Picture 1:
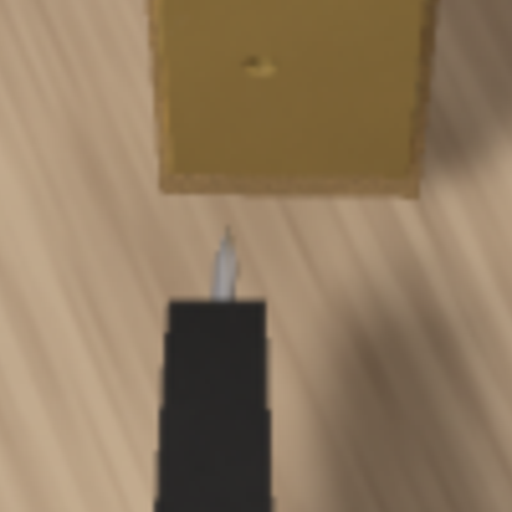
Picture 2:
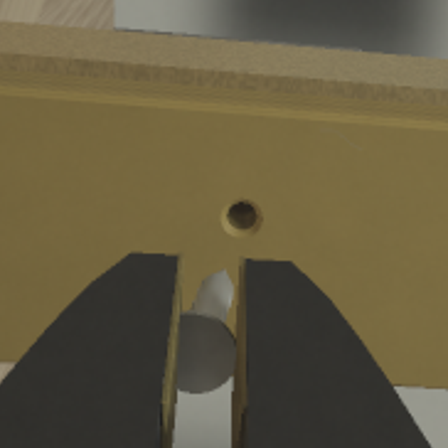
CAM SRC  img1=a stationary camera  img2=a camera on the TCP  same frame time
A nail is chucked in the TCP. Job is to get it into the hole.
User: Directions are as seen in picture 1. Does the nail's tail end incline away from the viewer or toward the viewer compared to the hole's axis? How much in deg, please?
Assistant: 5 degrees away

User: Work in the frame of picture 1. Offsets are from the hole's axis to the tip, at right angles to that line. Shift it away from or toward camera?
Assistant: Toward

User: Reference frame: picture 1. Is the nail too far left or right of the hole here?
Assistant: left

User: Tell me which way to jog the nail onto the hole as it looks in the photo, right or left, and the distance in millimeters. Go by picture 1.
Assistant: Right, 5.1 millimeters

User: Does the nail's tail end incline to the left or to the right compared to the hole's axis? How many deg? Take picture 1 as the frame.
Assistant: 3 degrees left
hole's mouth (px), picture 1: [259, 66]
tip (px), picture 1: [228, 229]
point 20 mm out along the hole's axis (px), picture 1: [257, 159]
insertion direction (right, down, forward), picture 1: [0.01, -0.89, 0.46]
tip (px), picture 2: [223, 272]
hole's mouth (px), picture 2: [241, 218]
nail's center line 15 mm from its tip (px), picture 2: [207, 314]
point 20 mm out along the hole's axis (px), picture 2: [237, 266]
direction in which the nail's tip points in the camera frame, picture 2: [0.04, -0.38, 0.92]
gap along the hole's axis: 33.7 mm
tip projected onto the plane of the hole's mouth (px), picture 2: [232, 188]
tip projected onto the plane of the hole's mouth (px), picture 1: [232, 70]
